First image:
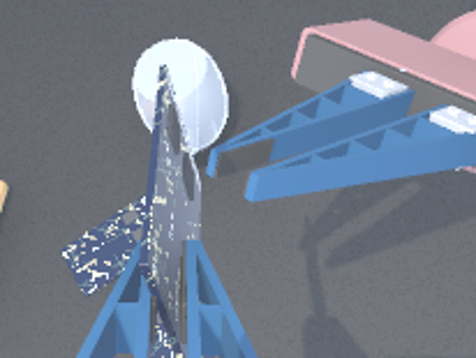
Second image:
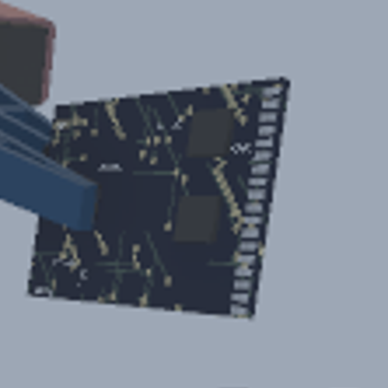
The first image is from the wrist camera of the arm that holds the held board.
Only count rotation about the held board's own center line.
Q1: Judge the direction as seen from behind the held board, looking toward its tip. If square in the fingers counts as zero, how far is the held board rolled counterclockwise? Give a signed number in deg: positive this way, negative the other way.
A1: 15
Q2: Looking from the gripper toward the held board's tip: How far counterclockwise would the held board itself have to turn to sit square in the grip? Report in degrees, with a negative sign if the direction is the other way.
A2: -15
